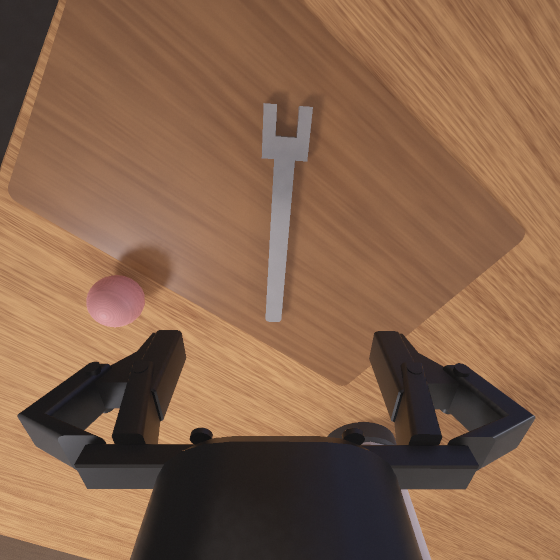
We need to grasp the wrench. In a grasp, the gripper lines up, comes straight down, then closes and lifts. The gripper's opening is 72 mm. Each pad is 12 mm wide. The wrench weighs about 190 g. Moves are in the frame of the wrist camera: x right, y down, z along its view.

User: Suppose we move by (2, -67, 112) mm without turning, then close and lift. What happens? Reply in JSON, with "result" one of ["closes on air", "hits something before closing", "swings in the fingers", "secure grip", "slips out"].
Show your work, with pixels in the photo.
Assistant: Open fingertips: (233, 223) and (329, 224)
Their height above the table: 14 mm
Way in: clear.
Between the pads: nothing. They close 6 mm short of it.
Answer: {"result": "closes on air"}
